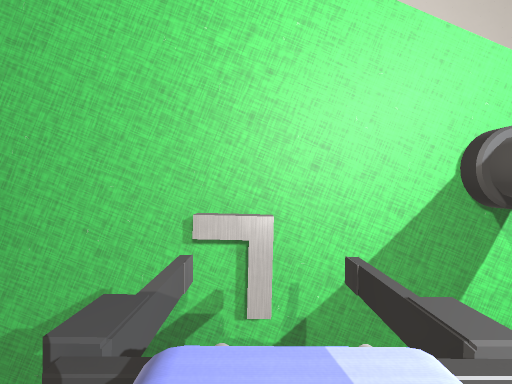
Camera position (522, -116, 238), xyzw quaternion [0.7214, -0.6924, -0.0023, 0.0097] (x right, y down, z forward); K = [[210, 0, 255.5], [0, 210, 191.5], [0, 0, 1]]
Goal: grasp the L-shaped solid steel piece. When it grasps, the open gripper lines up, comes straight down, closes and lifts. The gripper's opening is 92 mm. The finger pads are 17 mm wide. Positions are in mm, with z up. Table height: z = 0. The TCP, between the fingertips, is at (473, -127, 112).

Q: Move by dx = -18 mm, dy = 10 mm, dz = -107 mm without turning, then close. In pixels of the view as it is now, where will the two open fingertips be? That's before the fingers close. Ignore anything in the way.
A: (211, 246) and (293, 247)

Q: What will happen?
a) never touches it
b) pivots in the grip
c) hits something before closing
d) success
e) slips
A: d

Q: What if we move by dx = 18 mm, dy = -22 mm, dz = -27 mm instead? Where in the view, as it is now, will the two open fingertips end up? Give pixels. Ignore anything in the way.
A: (235, 230) and (360, 232)

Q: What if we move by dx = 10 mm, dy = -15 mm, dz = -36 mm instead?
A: (226, 238) and (344, 239)
